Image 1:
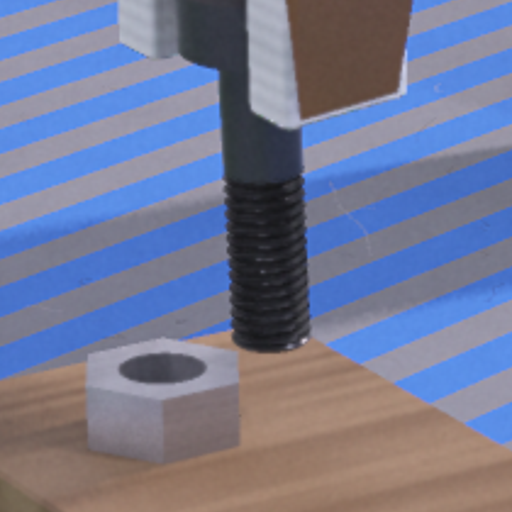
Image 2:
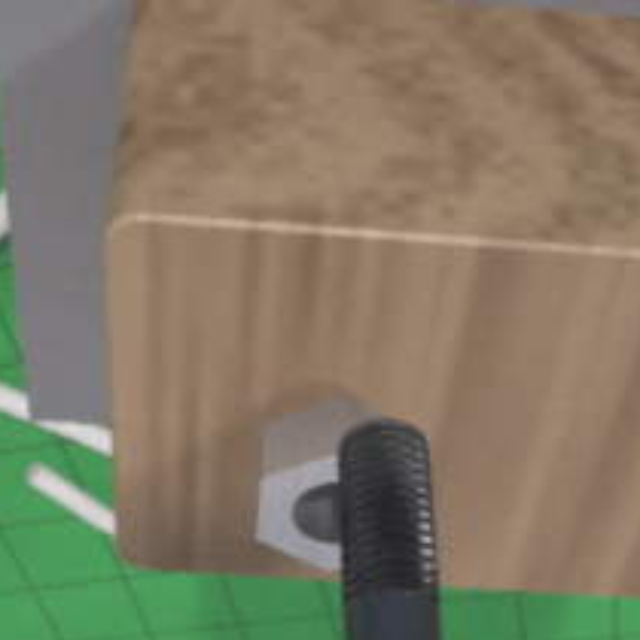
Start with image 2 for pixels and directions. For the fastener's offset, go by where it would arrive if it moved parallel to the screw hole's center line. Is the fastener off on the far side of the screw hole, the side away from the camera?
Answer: No

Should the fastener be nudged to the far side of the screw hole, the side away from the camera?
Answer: Yes

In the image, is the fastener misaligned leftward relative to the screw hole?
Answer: No

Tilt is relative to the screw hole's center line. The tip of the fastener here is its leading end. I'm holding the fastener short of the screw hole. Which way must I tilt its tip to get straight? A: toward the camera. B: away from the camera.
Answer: B

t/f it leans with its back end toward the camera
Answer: false

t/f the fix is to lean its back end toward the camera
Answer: true
